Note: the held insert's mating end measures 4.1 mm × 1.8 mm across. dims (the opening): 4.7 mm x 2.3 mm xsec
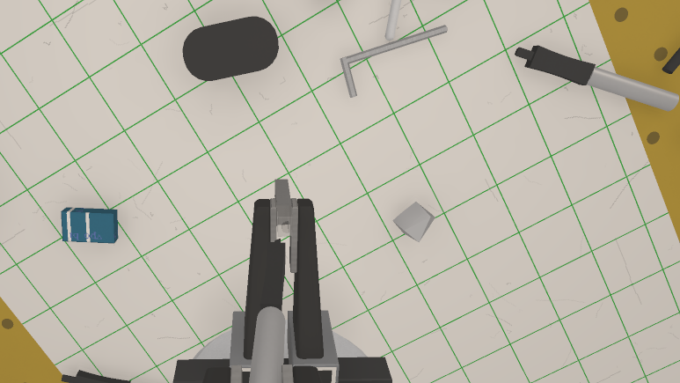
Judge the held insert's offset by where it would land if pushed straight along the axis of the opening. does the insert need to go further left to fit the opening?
no

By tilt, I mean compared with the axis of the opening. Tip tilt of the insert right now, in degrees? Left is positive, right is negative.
-5°
